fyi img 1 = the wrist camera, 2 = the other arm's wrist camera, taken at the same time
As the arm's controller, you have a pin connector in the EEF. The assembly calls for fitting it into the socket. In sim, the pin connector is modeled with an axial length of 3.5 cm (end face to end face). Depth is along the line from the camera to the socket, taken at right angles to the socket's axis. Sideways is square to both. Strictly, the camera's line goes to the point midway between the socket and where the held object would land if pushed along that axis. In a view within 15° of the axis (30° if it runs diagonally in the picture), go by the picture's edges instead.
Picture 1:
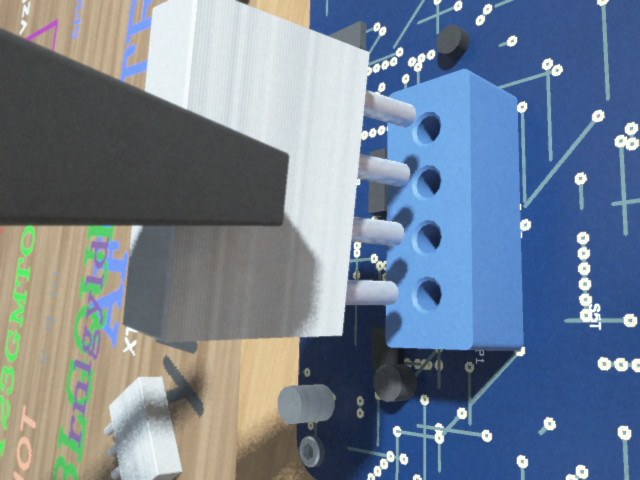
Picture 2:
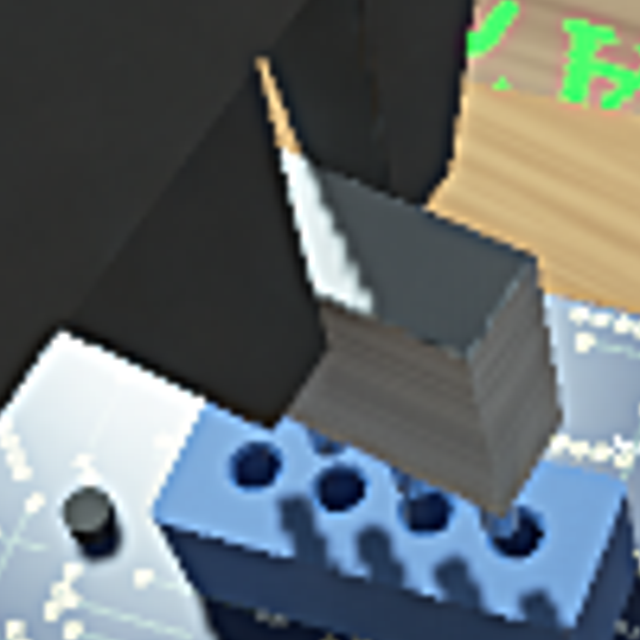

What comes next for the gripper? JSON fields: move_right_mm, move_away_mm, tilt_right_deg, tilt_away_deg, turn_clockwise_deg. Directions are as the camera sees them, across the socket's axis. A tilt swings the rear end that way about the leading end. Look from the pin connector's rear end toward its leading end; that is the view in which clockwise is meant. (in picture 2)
{"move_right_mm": -0.2, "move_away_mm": 0.2, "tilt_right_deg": -1, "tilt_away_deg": 4, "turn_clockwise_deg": -9}
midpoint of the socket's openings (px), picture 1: (426, 210)
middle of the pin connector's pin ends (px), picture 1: (398, 204)
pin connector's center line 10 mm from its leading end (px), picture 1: (344, 195)
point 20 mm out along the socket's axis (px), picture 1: (325, 183)
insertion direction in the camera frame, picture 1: [0.72, 0.13, 0.68]
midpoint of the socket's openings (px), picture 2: (383, 499)
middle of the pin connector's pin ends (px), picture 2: (371, 460)
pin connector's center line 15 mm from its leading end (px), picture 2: (340, 367)
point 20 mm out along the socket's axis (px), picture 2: (334, 366)
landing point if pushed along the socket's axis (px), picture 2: (385, 500)
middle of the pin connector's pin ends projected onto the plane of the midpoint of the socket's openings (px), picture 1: (426, 212)
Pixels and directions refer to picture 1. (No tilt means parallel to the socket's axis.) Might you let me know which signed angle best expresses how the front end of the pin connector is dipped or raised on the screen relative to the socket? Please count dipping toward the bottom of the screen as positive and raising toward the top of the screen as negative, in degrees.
-4°
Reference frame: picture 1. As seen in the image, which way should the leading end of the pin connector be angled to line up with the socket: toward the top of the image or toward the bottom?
bottom
